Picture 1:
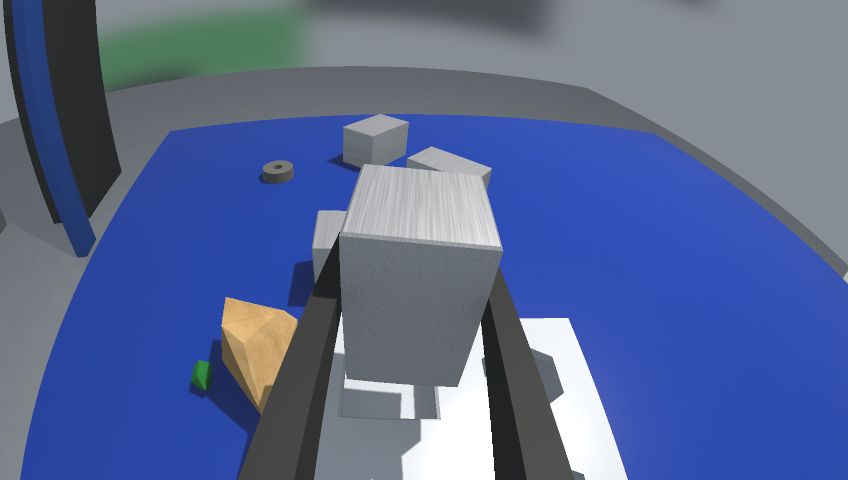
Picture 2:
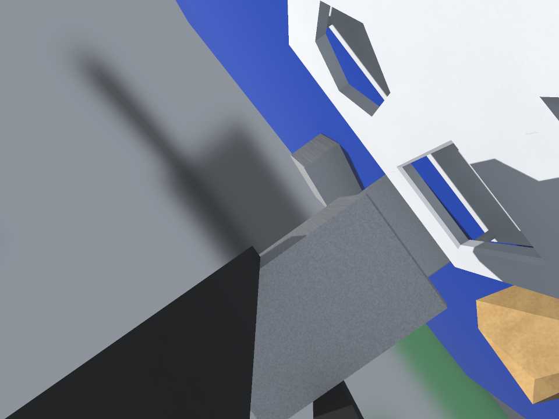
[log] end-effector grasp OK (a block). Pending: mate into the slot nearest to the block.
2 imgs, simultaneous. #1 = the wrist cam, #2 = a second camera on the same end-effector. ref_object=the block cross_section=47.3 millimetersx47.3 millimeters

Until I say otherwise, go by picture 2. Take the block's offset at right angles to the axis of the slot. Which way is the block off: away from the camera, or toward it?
toward

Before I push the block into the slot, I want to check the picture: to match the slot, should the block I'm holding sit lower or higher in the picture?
lower

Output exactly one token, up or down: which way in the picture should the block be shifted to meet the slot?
down

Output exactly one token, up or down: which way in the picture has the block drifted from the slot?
up
